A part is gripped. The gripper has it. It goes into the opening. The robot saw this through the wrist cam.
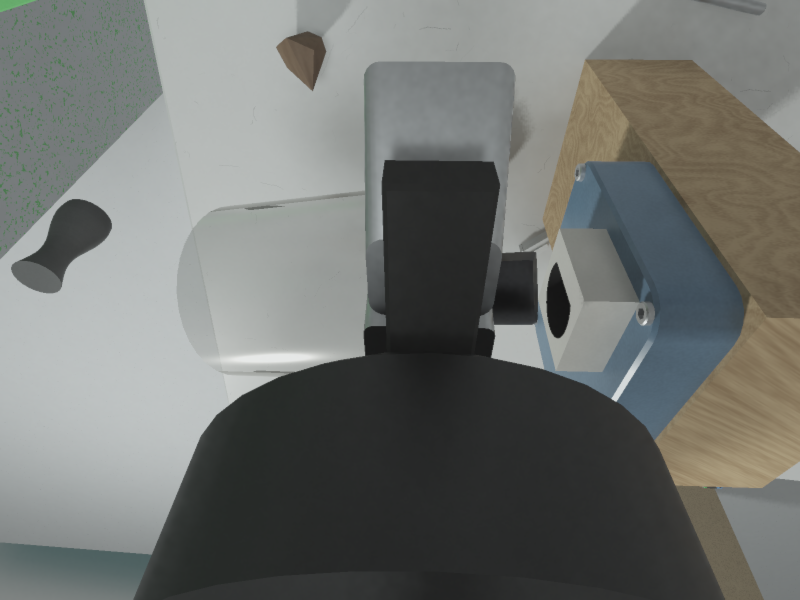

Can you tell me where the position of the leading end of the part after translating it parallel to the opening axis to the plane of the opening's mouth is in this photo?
[597, 281]
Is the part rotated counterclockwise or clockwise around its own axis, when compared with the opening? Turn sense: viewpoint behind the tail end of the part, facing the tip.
Counterclockwise
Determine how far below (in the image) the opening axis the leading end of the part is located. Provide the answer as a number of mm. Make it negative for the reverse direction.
-5.0
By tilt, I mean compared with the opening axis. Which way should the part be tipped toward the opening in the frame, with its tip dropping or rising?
dropping
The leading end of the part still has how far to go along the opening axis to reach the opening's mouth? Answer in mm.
14.6 mm
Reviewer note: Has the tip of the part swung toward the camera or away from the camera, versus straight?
The tip has swung 18° toward the camera.
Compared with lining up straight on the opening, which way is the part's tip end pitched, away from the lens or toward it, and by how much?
Toward the lens, 18°
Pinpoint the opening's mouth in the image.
[557, 299]
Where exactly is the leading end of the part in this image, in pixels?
[535, 280]
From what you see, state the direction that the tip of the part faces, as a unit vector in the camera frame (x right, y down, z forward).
[0.94, -0.02, -0.33]
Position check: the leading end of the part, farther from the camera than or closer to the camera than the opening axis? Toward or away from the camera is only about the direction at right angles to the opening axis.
Closer
